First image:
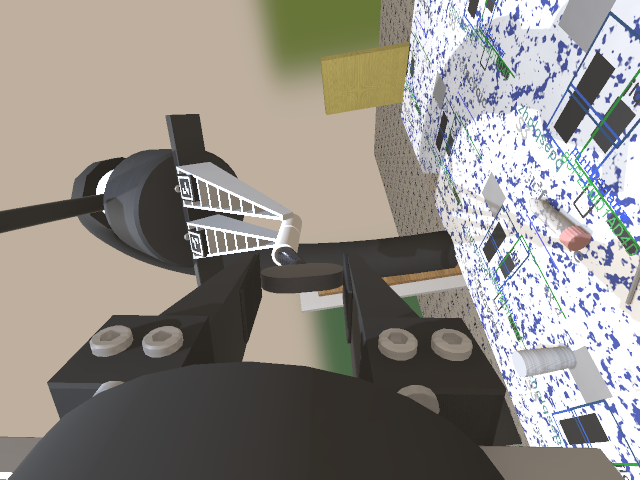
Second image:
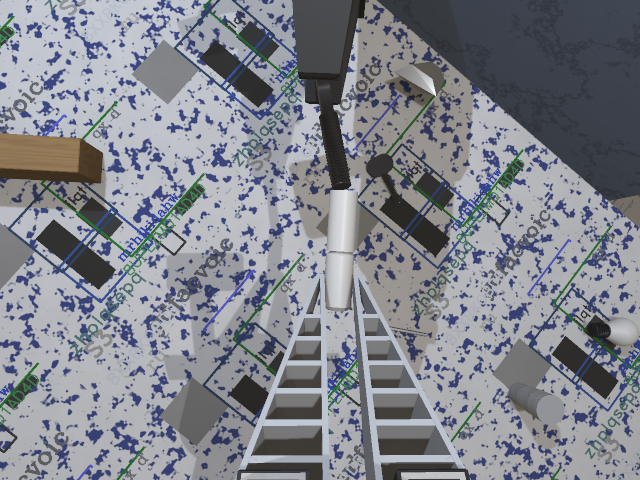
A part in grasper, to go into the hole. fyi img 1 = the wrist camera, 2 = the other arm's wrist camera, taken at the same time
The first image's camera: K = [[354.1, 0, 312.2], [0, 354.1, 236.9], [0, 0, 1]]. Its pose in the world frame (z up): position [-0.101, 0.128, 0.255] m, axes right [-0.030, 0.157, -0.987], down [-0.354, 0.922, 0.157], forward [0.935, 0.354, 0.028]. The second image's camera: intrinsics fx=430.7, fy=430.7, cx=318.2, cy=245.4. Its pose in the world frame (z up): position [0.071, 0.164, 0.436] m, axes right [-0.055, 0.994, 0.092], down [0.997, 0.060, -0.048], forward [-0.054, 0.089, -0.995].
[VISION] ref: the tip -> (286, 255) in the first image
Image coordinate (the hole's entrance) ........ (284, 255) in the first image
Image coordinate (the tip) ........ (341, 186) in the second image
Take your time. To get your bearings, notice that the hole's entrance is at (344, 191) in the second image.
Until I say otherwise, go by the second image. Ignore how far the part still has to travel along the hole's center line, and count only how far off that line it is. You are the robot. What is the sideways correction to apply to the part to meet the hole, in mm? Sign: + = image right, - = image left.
+1 mm

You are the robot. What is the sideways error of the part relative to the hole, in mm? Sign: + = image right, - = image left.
-1 mm

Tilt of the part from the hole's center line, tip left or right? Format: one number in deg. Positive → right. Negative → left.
+13

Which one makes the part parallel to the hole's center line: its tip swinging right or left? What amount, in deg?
13° left

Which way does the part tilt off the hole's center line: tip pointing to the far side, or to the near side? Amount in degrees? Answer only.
14° to the near side
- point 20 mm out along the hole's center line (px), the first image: (278, 276)
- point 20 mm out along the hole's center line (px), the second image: (347, 139)
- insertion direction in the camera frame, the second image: [-0.06, 1.00, 0.00]
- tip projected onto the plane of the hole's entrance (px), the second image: (341, 192)
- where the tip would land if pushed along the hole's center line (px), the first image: (286, 253)
